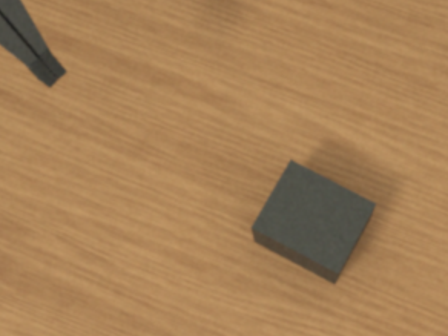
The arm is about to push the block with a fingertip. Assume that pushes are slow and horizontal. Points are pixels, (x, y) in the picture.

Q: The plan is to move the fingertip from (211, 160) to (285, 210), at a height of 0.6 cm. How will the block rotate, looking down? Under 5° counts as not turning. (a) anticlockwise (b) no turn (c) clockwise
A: b
